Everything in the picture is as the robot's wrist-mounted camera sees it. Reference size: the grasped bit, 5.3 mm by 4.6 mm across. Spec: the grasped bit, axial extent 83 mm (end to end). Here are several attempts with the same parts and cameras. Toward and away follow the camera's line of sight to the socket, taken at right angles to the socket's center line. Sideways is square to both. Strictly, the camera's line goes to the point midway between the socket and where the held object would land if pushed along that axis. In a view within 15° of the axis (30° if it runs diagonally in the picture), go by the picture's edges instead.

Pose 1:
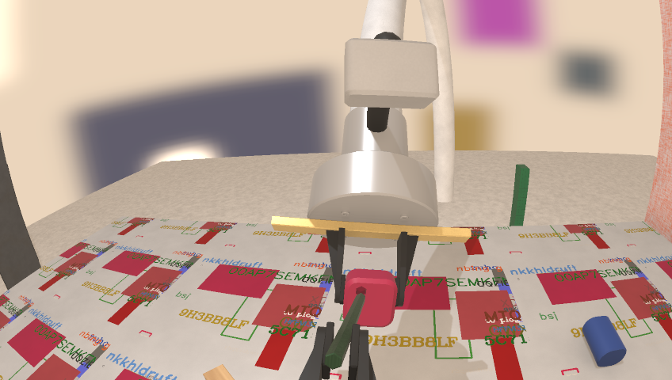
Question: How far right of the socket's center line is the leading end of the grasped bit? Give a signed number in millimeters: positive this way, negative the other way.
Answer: 0
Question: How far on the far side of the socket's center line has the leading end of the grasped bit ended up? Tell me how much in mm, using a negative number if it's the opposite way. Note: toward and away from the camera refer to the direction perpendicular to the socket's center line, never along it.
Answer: 1

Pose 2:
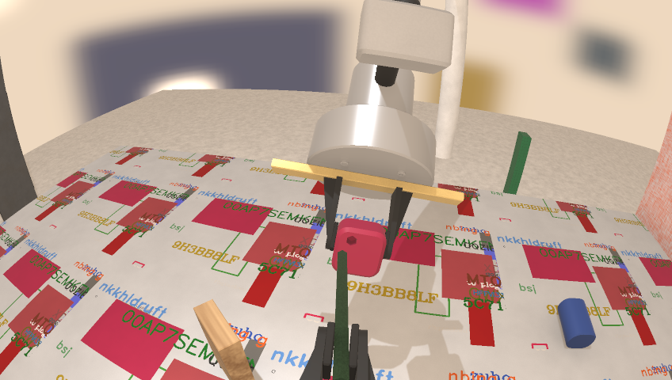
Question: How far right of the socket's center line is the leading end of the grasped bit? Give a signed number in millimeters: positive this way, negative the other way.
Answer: -4
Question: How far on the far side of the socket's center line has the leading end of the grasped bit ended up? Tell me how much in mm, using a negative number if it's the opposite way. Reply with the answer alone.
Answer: 0

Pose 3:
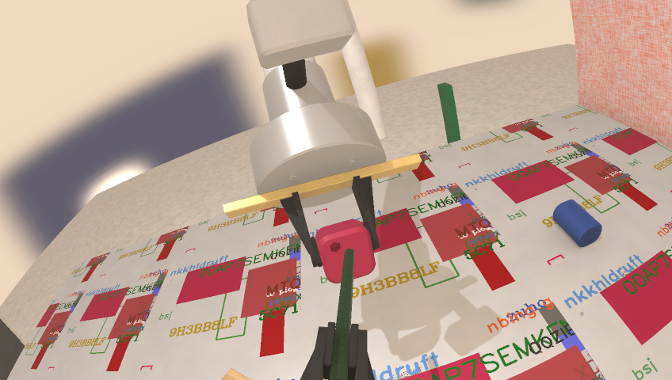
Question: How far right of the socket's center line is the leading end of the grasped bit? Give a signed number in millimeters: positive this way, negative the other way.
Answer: 5

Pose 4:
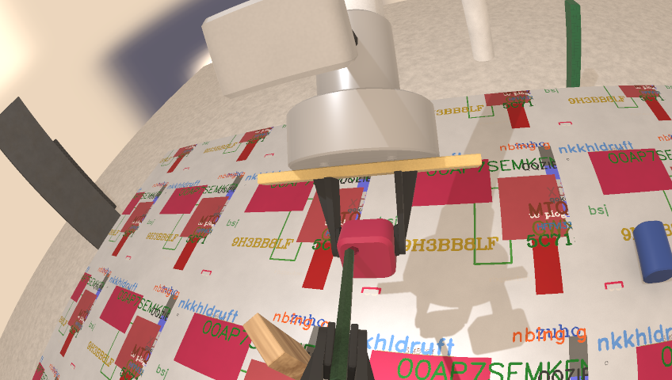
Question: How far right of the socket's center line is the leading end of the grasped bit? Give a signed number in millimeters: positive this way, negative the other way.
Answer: -2
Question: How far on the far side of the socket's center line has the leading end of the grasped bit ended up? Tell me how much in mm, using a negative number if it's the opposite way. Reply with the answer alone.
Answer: 1

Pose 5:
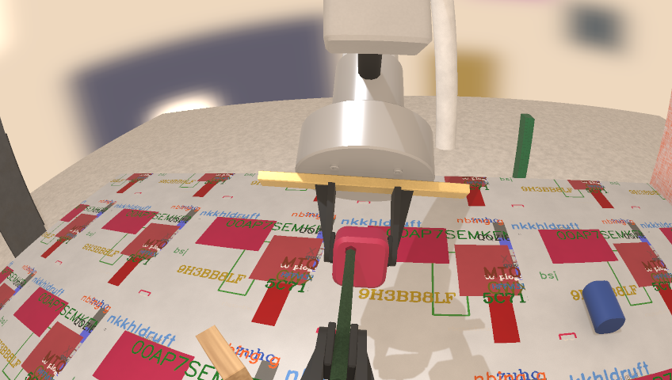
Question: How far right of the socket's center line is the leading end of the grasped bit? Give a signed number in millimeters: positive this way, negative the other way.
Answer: 0
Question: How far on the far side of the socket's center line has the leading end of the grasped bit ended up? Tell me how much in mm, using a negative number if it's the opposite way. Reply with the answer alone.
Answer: 0

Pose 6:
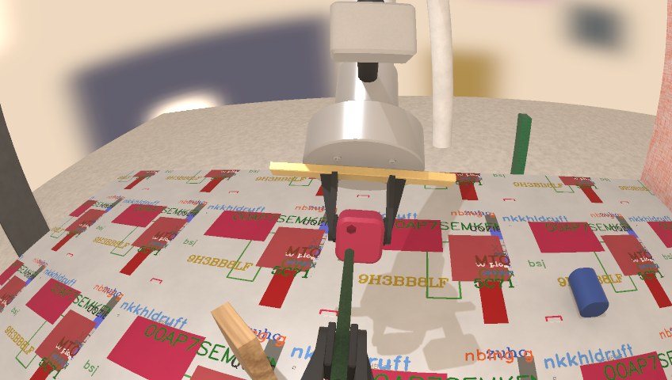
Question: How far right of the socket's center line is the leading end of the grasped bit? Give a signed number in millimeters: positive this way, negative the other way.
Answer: 0
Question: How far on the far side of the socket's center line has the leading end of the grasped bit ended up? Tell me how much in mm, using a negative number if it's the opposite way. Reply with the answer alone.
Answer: 0

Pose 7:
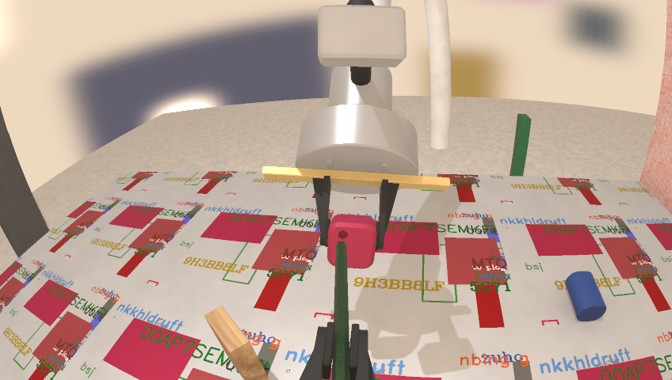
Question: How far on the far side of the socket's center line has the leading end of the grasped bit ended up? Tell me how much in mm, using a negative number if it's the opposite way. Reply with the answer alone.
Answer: -7
